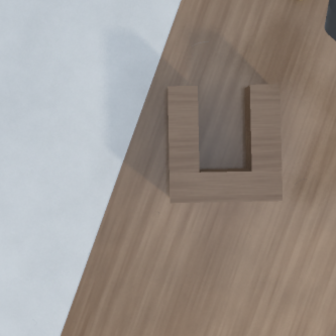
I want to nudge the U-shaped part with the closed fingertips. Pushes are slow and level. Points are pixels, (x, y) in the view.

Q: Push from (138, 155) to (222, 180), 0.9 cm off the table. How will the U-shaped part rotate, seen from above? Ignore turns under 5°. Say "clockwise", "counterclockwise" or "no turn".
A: counterclockwise
